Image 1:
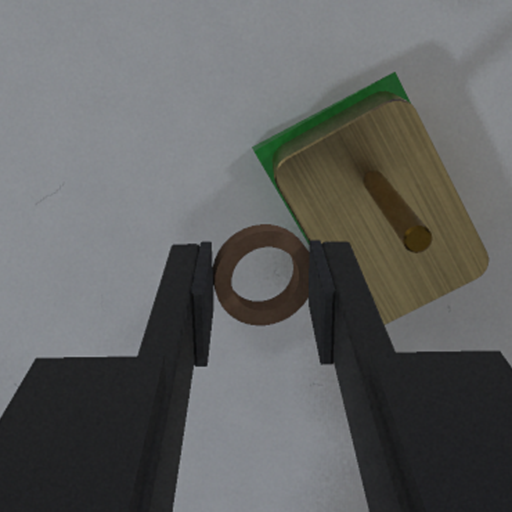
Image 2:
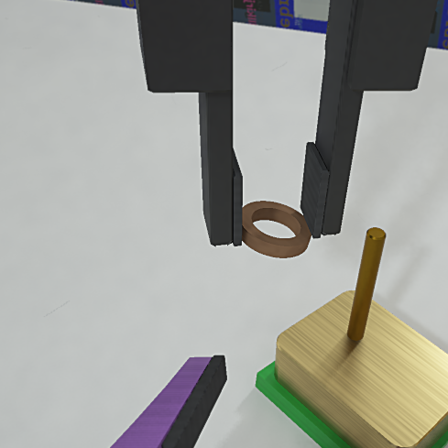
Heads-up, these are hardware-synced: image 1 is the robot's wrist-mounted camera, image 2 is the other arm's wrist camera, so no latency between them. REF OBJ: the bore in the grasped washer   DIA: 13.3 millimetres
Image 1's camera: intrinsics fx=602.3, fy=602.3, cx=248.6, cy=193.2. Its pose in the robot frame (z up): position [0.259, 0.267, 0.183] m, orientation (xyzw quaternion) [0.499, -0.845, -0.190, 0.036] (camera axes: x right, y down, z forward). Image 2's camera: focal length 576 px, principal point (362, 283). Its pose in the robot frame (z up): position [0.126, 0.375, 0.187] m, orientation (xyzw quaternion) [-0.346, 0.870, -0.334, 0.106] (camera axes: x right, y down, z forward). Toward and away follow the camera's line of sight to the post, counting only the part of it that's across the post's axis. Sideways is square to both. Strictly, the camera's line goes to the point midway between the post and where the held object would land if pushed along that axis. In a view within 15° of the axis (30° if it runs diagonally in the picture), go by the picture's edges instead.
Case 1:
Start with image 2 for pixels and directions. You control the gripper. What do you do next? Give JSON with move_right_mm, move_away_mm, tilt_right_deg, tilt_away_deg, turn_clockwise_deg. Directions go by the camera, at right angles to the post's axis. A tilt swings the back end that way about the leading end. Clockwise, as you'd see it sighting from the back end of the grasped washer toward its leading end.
{"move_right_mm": 29.1, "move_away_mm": 15.4, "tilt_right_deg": -11, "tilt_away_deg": -4, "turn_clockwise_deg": 0}
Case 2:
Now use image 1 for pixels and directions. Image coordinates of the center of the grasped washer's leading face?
(261, 270)
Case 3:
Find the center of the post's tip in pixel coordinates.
(418, 240)
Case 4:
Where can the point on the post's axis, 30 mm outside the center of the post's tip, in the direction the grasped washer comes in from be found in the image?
(469, 308)
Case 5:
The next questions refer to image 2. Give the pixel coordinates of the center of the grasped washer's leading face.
(272, 235)
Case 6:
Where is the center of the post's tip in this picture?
(376, 232)
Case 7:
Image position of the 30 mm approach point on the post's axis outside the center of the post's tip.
(395, 143)
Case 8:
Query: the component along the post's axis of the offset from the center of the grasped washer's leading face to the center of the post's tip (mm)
5.7 mm
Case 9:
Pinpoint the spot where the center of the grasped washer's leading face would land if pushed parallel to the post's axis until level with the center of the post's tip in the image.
(271, 251)
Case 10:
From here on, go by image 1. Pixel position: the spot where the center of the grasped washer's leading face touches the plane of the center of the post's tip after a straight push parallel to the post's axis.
(260, 259)
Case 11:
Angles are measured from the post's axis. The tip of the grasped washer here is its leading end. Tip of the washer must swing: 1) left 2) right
2
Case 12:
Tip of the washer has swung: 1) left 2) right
1
